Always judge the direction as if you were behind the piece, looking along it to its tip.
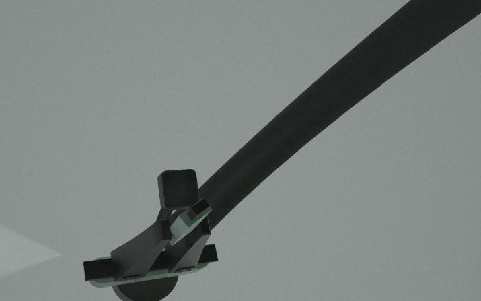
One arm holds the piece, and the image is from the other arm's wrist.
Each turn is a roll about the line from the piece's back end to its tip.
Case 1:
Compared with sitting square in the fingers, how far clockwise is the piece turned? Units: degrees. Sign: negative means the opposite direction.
29

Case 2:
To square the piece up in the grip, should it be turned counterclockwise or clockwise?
counterclockwise
